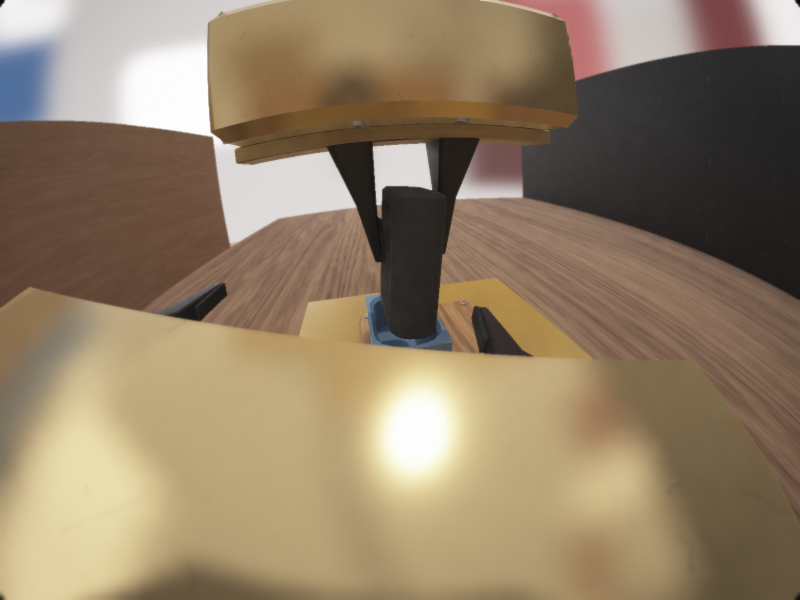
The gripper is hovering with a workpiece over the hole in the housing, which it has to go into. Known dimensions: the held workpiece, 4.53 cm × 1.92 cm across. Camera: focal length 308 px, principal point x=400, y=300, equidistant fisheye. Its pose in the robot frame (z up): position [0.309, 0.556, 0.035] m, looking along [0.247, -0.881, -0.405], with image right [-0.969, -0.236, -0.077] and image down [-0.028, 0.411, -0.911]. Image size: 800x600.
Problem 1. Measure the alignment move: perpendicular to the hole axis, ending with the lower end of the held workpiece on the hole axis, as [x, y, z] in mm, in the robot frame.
[2.4, -2.8, 0.0]

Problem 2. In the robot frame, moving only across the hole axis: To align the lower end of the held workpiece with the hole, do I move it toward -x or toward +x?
+x

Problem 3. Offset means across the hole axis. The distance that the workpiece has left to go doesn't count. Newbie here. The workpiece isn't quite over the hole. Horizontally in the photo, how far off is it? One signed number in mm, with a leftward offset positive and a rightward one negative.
-1.6 mm

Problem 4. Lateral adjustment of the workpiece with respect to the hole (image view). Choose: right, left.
Left

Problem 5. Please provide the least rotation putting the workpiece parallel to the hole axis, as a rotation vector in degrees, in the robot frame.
[-1, 6, 0]

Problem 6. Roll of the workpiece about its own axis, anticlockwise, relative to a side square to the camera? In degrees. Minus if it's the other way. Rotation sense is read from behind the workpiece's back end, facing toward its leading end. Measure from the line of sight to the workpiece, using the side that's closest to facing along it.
12

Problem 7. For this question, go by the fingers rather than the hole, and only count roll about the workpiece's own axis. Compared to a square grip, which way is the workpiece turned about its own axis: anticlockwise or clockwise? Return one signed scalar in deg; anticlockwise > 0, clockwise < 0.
0

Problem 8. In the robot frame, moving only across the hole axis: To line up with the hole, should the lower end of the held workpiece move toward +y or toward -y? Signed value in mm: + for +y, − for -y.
-2.8

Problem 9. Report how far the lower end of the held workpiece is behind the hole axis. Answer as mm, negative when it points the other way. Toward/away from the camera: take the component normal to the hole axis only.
-3.3

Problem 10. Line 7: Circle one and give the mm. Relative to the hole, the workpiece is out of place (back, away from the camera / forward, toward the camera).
Forward, toward the camera, 3.3 mm

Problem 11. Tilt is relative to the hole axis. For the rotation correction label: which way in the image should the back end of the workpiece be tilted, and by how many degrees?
Left, 6°

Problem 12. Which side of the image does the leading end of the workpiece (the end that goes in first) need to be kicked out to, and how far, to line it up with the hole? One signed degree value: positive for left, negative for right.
-6°

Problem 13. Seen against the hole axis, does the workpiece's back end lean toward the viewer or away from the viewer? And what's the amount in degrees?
1° toward

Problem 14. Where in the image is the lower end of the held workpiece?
x=405, y=314

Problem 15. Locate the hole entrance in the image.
x=402, y=314

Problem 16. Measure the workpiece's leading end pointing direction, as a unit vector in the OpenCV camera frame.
[-0.03, 0.91, 0.41]

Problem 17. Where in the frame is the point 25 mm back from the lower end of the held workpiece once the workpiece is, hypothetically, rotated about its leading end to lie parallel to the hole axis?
x=401, y=260

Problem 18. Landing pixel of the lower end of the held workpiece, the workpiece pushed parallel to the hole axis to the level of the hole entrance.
x=405, y=317

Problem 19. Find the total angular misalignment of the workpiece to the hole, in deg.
6
